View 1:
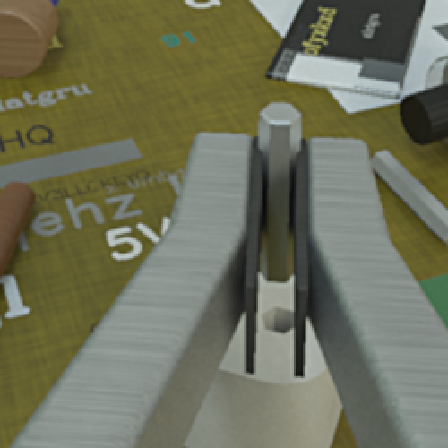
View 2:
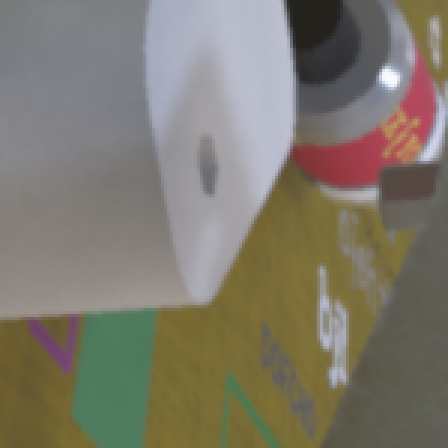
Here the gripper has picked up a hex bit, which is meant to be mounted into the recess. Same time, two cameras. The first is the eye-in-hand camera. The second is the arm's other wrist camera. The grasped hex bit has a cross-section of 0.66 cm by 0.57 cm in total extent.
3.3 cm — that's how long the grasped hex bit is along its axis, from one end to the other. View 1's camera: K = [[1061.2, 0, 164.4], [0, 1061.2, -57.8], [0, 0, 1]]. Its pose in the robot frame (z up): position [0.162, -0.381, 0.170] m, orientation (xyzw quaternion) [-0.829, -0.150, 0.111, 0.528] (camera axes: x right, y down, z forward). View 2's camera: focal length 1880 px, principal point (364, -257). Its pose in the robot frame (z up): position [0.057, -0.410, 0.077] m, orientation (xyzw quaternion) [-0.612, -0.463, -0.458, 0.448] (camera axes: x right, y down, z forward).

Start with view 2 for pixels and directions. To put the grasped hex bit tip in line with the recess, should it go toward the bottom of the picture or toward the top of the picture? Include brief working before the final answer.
Tip at (383, 197), recess at (207, 163)
Gap along the axis ≈ 19.1 mm
Pushed straight in, it lands at (189, 213)
Its miss has a component of 48.0 px toward the bottom of the picture
Scale that way ≈ 10.42 px/mm
Offset = 48.0 / 10.42 = 4.6 mm
=> Up

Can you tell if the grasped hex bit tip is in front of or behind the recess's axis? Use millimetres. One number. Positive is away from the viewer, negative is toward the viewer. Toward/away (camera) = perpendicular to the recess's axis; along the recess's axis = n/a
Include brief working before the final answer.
View 2: tip at (383, 197), recess at (207, 163)
View 1: tip at (276, 272), recess at (279, 320)
Let g be the gap along the axis, d the offset away from view 2's camera, and s the offset downward in view 2
s ≈ 4.6 mm
In view 2 it looks 16.2 mm out along the axis: 0.96 g + 0.28 d = 16.2
In view 1 it looks -0.7 mm across the axis (right is positive): 0.59 d + 0.8 s = -0.7
Solving: g = 19.0 mm, d = -7.4 mm
=> -7.4

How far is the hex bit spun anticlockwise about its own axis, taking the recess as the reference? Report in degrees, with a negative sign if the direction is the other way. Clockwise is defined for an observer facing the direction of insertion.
15
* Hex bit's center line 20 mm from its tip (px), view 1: (278, 177)
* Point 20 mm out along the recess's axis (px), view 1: (281, 234)
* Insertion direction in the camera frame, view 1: [0.03, 0.91, 0.42]
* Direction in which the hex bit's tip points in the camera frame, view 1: [0.03, 0.91, 0.42]
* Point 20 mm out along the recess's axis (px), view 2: (402, 146)
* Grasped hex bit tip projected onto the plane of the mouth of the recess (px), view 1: (274, 355)

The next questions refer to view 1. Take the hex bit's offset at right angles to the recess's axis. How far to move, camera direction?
8.7 mm away from the camera.

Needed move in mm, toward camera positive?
-8.7 mm
